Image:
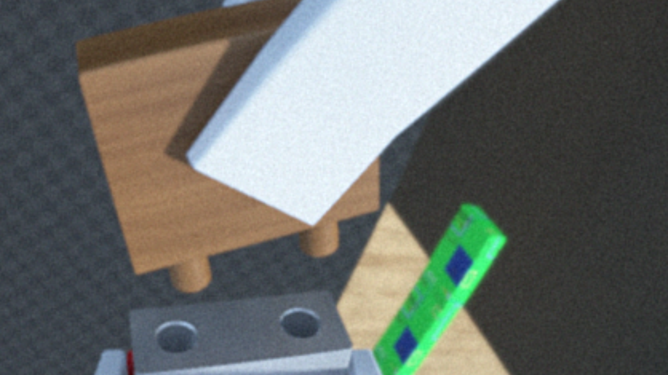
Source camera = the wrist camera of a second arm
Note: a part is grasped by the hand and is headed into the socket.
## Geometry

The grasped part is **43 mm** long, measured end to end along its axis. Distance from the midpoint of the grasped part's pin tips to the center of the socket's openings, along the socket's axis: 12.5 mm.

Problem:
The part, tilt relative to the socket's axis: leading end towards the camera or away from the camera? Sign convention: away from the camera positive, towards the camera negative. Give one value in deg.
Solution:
+2.4
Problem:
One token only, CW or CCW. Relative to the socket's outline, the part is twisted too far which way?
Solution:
CCW
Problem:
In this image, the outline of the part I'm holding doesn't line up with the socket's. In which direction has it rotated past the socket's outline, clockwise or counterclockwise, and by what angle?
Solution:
Counterclockwise, 3.5°.
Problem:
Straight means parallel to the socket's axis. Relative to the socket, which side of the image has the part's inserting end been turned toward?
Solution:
Right
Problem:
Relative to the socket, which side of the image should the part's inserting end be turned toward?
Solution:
Left
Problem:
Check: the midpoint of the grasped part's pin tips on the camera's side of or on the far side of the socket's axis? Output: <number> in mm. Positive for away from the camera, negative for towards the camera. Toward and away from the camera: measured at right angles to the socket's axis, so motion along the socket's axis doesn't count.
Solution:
+3.7
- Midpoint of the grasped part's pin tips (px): [256, 263]
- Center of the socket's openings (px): [239, 330]
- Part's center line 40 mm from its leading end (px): [223, 42]
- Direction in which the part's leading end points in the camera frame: [0.15, 0.80, 0.59]
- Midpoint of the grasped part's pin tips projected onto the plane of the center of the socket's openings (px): [252, 316]
